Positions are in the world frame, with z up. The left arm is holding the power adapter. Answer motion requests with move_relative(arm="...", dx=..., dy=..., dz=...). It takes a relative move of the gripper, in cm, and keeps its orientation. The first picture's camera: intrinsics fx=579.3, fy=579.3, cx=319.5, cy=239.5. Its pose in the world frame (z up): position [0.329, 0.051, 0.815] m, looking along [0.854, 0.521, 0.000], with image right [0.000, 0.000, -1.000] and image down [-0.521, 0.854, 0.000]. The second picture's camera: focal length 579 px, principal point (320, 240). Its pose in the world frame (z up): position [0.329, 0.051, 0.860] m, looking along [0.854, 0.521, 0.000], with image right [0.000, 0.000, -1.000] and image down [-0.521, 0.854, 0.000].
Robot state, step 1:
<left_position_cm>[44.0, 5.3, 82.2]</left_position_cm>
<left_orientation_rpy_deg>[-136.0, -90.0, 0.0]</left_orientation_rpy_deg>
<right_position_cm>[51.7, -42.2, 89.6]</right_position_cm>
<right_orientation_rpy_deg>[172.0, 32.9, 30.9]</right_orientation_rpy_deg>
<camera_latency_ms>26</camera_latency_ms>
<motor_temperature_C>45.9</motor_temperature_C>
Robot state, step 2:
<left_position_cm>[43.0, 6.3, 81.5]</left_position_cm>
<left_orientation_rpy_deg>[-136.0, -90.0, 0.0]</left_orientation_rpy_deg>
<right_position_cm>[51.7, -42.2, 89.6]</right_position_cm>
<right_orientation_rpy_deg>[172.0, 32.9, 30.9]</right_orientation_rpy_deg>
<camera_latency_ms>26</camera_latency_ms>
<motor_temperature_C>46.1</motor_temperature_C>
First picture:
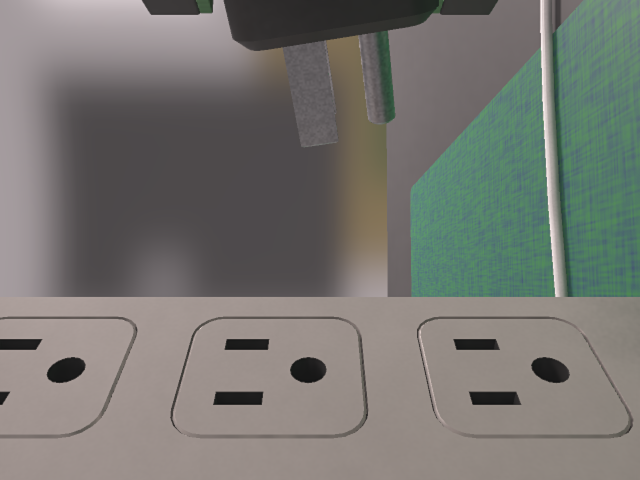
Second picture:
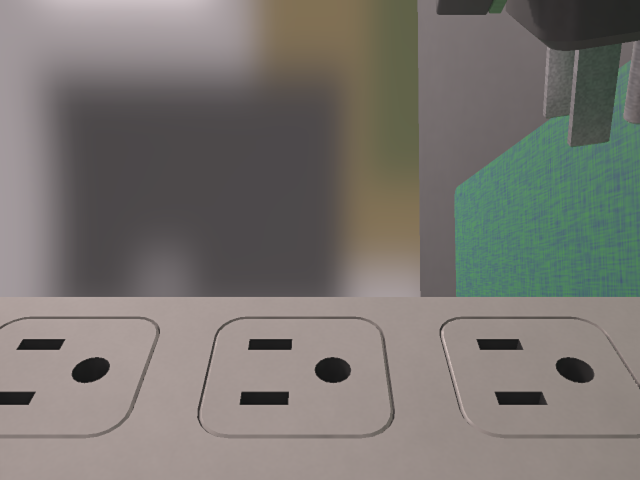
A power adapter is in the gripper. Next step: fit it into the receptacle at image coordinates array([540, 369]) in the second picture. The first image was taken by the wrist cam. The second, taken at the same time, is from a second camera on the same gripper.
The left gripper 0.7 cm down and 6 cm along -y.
move_relative(arm="left", dx=0.0, dy=-6.0, dz=-0.7)
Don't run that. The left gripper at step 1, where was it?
[44.0, 5.3, 82.2]
